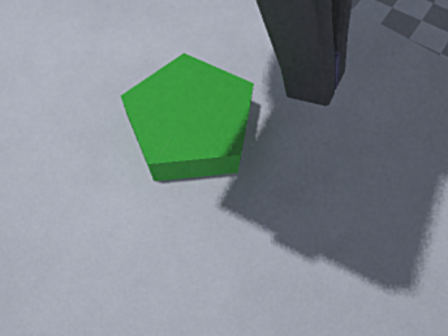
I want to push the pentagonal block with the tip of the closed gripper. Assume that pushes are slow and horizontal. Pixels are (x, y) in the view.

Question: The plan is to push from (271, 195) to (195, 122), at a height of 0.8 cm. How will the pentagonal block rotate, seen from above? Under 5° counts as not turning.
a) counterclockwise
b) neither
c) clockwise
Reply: b
